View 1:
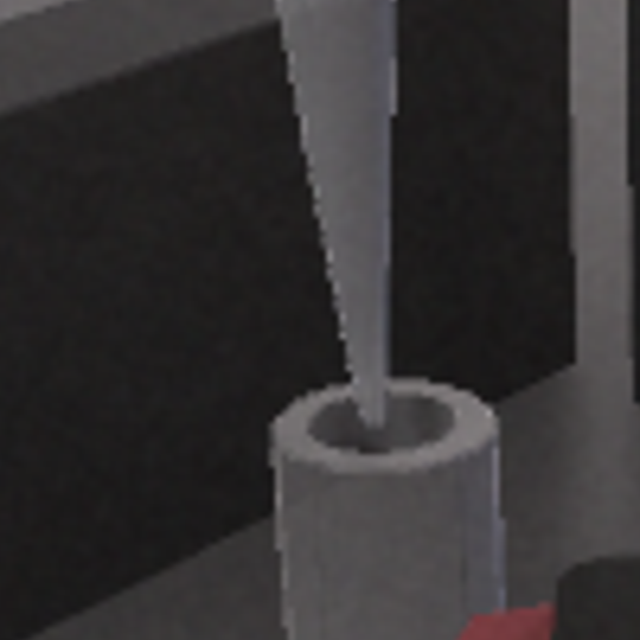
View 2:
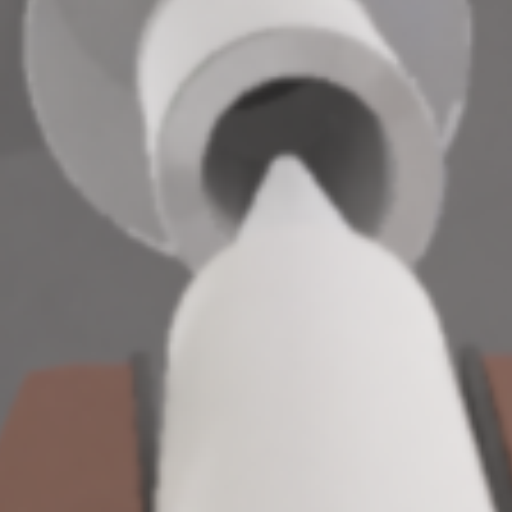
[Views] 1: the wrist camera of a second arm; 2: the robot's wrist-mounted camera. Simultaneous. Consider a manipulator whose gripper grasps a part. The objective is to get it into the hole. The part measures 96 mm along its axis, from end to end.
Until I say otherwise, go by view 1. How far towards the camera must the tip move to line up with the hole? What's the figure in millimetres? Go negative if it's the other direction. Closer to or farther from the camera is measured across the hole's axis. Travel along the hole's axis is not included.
0
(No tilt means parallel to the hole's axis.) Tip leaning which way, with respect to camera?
Away from the camera.
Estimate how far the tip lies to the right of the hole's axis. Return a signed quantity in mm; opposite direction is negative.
-1
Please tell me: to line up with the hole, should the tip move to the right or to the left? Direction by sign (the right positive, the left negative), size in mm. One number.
1
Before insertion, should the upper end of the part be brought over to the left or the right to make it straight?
right
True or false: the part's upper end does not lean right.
true
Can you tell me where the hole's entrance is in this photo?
[383, 422]
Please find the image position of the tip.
[373, 420]
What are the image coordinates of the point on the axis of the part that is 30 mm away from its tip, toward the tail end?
[339, 42]
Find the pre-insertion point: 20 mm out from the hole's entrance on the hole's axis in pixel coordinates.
[369, 169]
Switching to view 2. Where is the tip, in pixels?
[286, 173]
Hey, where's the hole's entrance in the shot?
[298, 173]
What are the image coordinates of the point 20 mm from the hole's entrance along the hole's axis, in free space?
[325, 241]
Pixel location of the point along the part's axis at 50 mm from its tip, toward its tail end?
[312, 425]
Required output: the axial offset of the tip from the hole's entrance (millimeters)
0 mm
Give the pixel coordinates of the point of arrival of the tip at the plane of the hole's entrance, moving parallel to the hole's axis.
[286, 172]
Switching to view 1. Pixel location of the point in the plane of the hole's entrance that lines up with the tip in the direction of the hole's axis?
[373, 423]
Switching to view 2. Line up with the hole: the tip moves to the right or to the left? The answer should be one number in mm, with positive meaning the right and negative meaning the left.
1
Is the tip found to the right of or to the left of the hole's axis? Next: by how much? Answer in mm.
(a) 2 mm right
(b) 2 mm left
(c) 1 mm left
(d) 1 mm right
c
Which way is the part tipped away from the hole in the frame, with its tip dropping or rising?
rising
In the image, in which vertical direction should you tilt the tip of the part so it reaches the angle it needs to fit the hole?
Down
